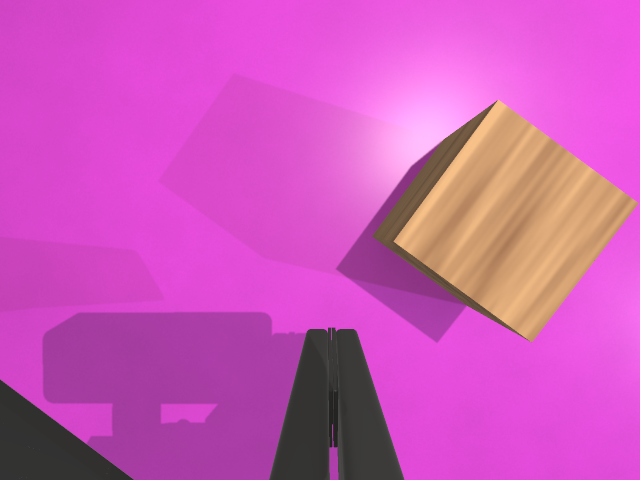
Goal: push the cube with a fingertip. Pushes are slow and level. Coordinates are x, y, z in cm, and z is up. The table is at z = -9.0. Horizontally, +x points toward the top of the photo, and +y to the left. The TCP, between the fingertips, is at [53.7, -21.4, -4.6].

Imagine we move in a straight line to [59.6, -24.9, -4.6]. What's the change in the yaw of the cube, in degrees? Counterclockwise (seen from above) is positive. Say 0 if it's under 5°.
-52

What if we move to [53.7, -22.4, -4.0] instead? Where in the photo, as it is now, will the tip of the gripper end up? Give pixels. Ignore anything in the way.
[370, 361]

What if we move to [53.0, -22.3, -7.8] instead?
[353, 341]
